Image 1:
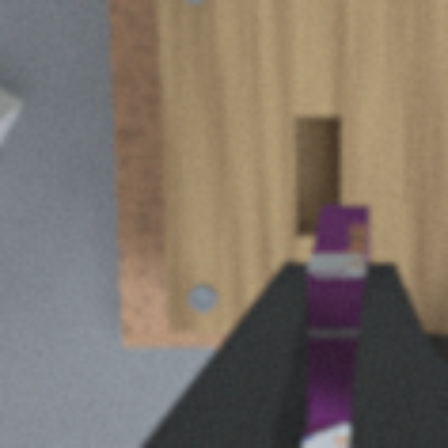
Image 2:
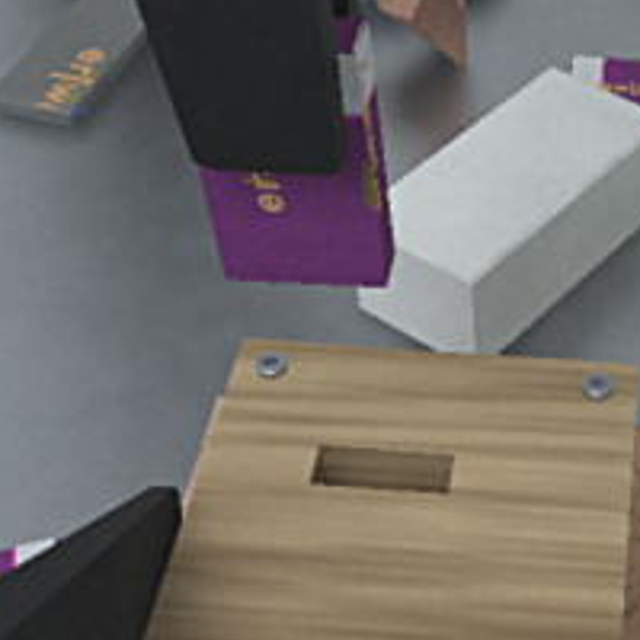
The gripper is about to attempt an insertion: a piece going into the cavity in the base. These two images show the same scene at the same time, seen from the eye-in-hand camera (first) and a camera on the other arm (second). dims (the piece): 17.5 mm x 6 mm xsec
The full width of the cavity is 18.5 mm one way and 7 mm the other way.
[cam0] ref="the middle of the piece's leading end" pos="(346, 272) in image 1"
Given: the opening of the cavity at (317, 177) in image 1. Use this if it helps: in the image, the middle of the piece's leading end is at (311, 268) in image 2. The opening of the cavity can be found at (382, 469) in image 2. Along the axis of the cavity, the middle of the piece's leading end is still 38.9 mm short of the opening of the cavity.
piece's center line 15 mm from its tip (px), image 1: (341, 311)
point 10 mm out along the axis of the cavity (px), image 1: (314, 193)
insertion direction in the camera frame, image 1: [0.00, -0.29, 0.96]
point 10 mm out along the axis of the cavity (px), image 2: (375, 418)
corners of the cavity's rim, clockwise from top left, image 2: (319, 444), (455, 454), (448, 494), (309, 484)
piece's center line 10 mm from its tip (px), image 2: (297, 191)
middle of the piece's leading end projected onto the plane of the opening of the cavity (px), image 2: (352, 496)
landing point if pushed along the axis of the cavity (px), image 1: (350, 199)
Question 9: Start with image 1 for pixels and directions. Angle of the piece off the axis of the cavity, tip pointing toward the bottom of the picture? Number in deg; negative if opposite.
-1
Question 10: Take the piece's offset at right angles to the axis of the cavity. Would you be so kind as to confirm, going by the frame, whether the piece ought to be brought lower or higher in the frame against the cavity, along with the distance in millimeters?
Higher, 3.3 mm
